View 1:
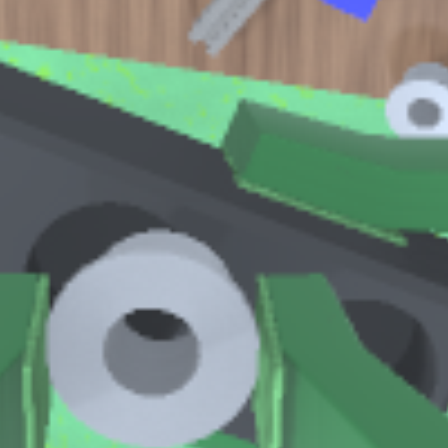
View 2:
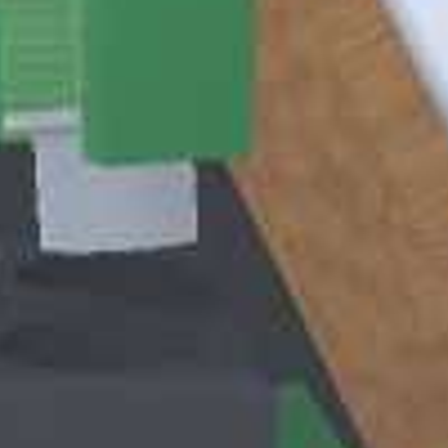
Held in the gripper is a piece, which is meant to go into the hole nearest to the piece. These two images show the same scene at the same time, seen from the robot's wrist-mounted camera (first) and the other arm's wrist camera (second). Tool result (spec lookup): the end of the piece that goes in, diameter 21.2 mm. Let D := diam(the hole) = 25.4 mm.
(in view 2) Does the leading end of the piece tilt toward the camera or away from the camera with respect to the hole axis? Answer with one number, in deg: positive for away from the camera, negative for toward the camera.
-5
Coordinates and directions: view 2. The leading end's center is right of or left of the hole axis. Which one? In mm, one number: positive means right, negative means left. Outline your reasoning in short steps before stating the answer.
Leading end at (119,242), hole at (101,271)
Gap along the axis ≈ 5.3 mm
Pushed straight in, it lands at (120,281)
Its miss has a component of 18.6 px right
Scale that way ≈ 7.23 px/mm
Offset = 18.6 / 7.23 = 2.6 mm
Final answer: +2.6
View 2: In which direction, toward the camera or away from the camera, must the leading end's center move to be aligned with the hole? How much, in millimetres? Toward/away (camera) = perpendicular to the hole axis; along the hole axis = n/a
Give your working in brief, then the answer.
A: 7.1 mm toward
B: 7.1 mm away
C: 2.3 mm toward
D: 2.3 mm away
View 2: leading end at (119,242), hole at (101,271)
View 1: leading end at (161,300), hole at (109,283)
Let g be the gap along the axis, d the offset away from view 2's camera, and s the offset to the right in view 2
s ≈ 2.6 mm
In view 2 it looks 3.8 mm out along the axis: 0.98 g + 0.2 d = 3.8
In view 1 it looks 7.6 mm across the axis (right is positive): -0.94 d + 0.35 s = 7.6
Solving: g = 5.3 mm, d = -7.1 mm
Final answer: B
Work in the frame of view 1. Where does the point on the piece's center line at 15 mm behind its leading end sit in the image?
(153,342)
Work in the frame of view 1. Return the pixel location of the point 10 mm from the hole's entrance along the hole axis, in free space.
(108,309)
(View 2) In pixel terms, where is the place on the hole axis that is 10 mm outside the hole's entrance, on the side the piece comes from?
(100,201)
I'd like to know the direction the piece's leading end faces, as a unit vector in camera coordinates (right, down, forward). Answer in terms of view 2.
[0.07, 0.99, 0.08]
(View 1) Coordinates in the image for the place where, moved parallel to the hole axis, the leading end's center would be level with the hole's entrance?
(160,286)
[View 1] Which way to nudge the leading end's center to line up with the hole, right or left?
left
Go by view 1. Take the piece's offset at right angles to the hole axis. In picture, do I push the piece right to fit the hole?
No
